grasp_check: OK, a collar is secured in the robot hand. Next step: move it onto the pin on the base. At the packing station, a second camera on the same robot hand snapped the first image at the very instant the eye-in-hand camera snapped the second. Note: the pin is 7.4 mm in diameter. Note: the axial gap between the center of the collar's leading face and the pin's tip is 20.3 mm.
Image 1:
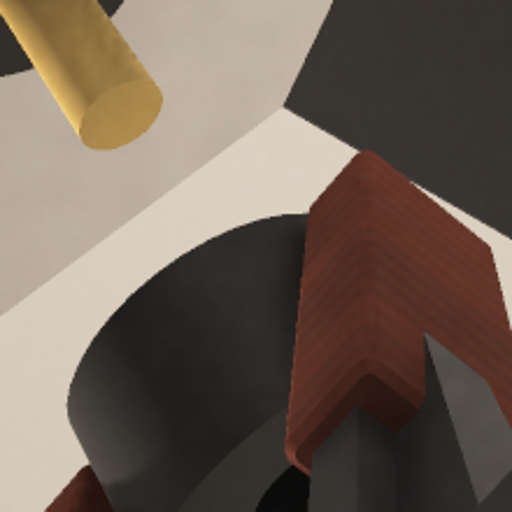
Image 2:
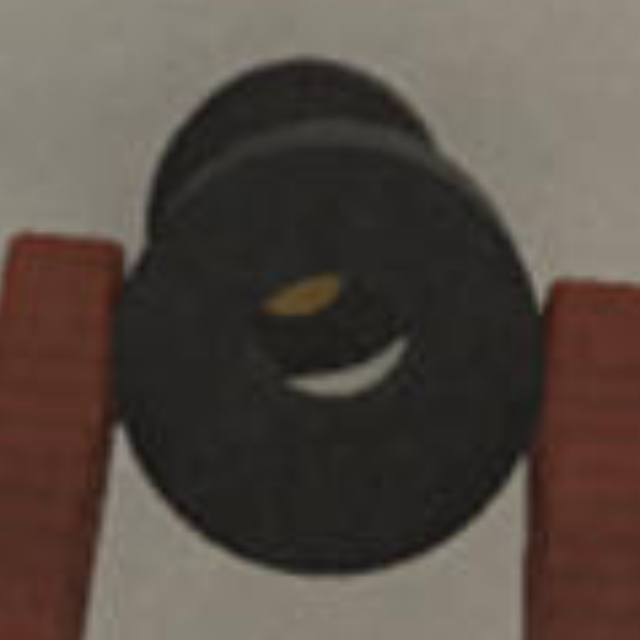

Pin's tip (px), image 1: (121, 115)
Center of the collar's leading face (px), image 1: (218, 332)
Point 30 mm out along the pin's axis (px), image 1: (319, 409)
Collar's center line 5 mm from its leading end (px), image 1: (253, 387)
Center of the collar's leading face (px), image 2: (332, 318)
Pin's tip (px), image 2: (292, 260)
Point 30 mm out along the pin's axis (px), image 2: (275, 340)
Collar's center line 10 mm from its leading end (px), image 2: (329, 350)
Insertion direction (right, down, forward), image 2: [-0.02, -0.04, 1.00]
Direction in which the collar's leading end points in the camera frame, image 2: [-0.03, -0.05, 1.00]
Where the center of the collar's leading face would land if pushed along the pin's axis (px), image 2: (336, 267)
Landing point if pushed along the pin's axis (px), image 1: (96, 143)

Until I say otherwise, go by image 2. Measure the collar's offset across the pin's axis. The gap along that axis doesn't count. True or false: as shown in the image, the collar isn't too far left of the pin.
True

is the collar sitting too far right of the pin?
yes

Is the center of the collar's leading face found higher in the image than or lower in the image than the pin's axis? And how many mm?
Lower, 0.5 mm

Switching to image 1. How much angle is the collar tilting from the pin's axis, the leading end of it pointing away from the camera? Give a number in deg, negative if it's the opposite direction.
0
